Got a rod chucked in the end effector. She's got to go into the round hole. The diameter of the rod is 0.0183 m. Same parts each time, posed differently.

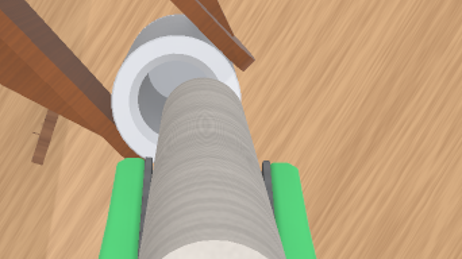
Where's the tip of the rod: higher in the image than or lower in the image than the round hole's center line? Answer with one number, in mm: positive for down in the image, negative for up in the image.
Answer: 0.9

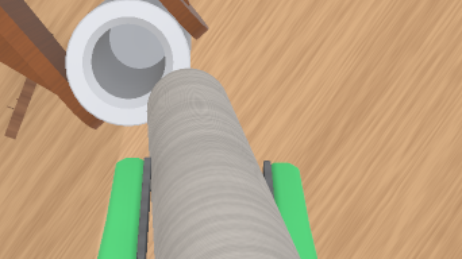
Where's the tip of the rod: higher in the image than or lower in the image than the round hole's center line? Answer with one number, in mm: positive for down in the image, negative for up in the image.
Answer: 6.9

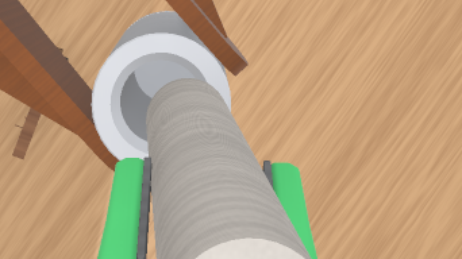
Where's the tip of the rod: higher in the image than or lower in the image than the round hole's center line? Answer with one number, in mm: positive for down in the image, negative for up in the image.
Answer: 3.3

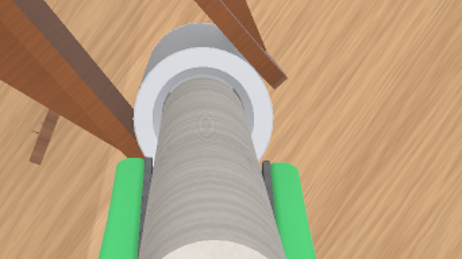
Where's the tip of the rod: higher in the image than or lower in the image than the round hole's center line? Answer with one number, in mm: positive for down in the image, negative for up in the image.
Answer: 0.0
